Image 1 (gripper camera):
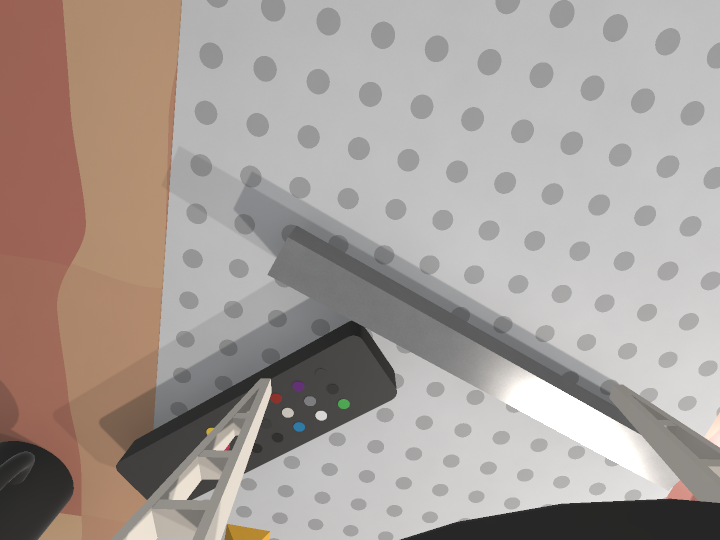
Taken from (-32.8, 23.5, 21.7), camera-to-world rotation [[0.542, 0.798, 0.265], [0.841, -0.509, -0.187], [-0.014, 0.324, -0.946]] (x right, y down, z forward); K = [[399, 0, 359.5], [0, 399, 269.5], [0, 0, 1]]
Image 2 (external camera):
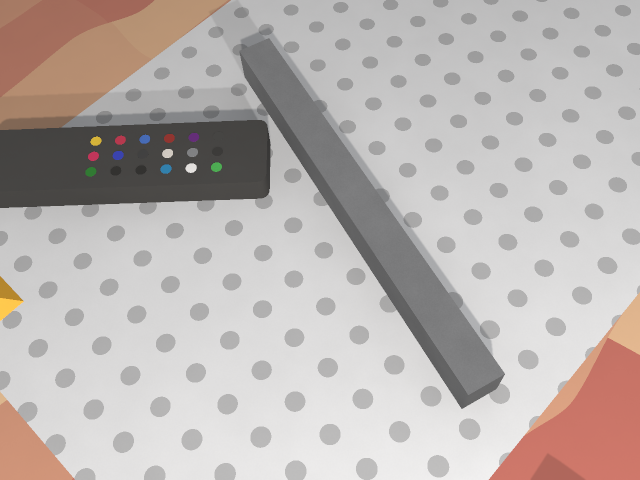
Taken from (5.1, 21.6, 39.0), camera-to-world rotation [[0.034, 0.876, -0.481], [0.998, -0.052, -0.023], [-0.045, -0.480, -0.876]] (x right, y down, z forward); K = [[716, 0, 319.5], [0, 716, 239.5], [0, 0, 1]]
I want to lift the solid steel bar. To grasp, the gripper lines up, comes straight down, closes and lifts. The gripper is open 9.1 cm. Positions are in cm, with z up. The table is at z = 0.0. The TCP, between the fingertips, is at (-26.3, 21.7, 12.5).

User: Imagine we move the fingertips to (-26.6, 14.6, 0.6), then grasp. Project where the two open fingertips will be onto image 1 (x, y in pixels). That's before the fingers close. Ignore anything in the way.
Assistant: (216, 313) and (372, 316)

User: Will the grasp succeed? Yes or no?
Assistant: No

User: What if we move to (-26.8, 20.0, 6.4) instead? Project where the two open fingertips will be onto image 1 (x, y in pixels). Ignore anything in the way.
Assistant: (263, 307) and (480, 310)

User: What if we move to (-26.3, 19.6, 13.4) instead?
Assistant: (198, 442) and (551, 448)

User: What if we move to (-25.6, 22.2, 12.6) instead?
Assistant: (299, 397) and (639, 403)

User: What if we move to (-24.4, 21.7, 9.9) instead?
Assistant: (321, 380) and (588, 385)
